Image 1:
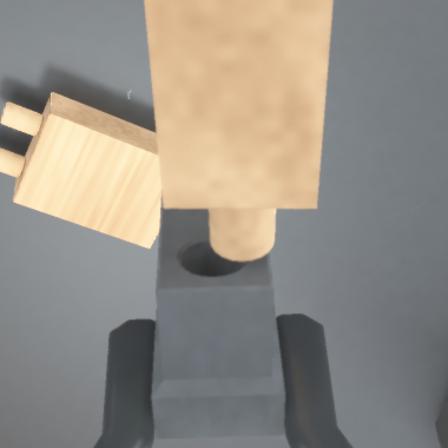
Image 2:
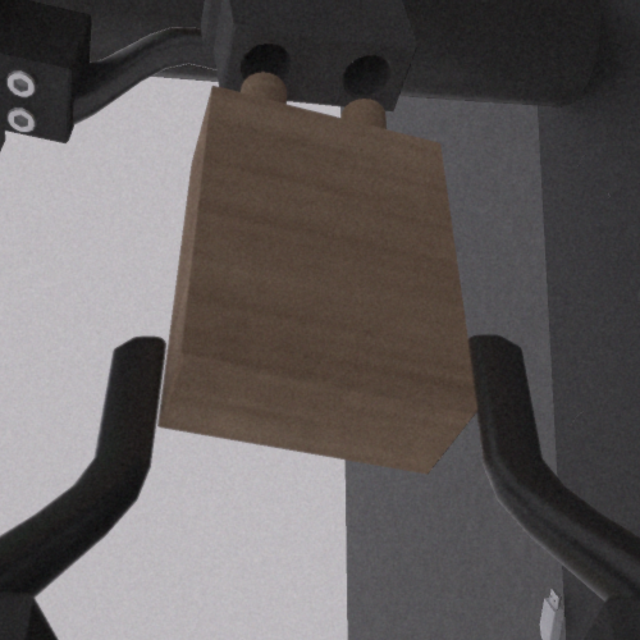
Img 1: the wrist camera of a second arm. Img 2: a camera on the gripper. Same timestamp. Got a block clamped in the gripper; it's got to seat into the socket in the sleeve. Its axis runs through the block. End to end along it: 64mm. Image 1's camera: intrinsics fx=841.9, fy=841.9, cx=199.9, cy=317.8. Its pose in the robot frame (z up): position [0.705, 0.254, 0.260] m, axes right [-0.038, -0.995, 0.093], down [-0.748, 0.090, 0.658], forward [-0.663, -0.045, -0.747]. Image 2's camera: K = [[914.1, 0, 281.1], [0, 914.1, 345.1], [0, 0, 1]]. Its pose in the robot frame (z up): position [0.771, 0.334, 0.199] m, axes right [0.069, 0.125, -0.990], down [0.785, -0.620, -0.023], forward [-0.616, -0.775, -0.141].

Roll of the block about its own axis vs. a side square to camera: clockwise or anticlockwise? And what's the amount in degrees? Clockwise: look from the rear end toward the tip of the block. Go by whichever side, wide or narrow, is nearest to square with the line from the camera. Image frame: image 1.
Clockwise, 1°
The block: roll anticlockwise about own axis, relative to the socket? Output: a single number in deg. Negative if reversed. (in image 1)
-4
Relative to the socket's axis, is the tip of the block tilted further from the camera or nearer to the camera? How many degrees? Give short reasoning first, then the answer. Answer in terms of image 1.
Tip at (243, 196)
20 mm back along its center line: (243, 48)
If it were straight, that would be at (242, 37)
The difference has a component of 9.9 px nearer to the camera
At about 3.41 px/mm, that's 9.9 / 3.41 = 2.9 mm
Its rear end leans asin(2.9 / 20) = 8° that way, so its tip points further from the camera
So: Further, 8°
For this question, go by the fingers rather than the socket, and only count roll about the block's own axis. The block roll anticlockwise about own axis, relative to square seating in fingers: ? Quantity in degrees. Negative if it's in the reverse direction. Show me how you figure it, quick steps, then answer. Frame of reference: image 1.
Across its tip, its midline runs from (214, 196) to (273, 196)
Square in the fingers, that would run from (215, 202) to (271, 191)
So it's rolled about 18° clockwise
So: -18
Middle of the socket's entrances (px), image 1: (212, 217)
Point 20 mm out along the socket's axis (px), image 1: (207, 63)
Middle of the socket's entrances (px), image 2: (318, 71)
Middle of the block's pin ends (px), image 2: (314, 102)
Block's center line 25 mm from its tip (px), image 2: (314, 205)
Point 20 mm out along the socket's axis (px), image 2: (337, 152)
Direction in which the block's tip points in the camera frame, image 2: [0.02, -0.77, 0.64]
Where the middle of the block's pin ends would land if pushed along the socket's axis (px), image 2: (311, 92)
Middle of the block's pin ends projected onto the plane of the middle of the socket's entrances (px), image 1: (244, 216)
